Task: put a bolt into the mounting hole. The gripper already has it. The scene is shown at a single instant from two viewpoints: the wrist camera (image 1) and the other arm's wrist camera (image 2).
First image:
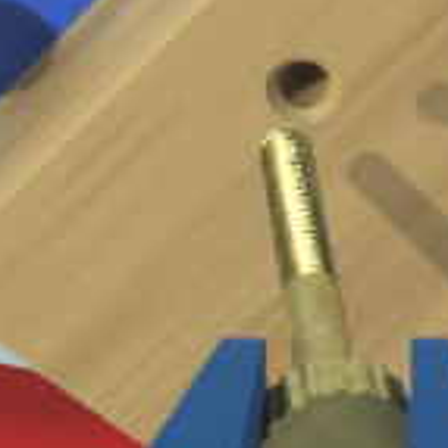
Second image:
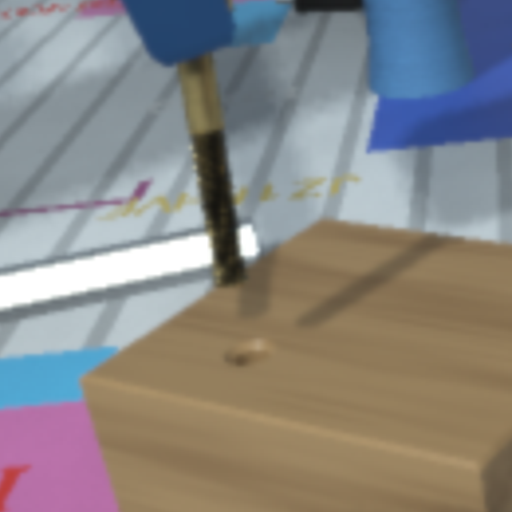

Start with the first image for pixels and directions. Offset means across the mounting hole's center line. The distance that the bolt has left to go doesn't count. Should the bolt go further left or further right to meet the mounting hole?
right
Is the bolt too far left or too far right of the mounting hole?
left
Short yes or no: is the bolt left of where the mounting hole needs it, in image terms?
Yes
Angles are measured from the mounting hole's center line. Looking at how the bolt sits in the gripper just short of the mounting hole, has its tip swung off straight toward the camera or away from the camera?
Its tip has swung 2° toward the camera.
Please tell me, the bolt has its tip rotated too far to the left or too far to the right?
Too far to the left.
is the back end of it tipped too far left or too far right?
right
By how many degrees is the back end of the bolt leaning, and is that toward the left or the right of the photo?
10°, toward the right.
